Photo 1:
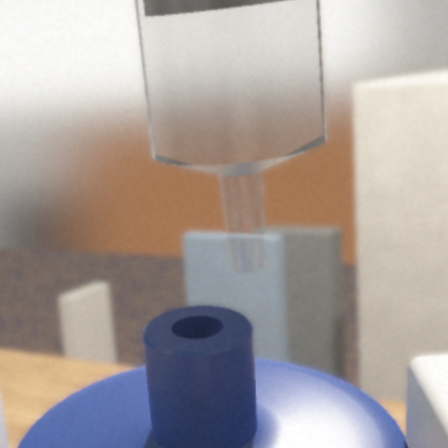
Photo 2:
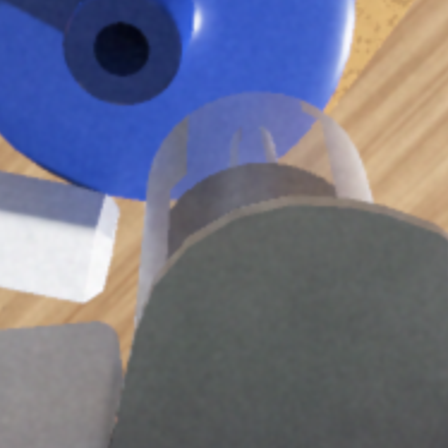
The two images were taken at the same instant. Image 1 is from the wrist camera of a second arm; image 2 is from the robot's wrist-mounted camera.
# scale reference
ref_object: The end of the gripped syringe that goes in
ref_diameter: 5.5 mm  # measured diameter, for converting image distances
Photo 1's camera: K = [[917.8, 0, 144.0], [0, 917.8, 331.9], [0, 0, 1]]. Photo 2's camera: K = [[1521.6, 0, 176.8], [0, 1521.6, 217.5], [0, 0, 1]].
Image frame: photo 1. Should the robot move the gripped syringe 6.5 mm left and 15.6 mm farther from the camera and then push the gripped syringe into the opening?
No. That move goes the wrong way. Swing the gripped syringe's rear end 2° right and 6° closer to the camera, pivoting on its tip. Shift the gripped syringe 6.5 mm left and 15.6 mm closer to the camera. Then push it straight in.
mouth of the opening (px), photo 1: [197, 327]
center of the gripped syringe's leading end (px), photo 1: [248, 267]
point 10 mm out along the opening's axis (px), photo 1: [191, 244]
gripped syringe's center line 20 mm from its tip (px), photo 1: [235, 108]
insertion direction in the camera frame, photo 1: [0.09, 0.89, 0.44]
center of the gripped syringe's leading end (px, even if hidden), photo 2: [251, 143]
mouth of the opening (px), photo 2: [121, 49]
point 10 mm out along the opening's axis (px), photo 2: [106, 78]
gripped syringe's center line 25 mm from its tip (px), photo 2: [259, 235]
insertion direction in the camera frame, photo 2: [0.12, -0.39, 0.91]
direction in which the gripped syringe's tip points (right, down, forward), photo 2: [0.02, -0.38, 0.92]
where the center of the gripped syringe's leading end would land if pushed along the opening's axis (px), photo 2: [252, 142]
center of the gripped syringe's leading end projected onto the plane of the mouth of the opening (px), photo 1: [248, 270]
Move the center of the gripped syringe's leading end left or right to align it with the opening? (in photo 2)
left
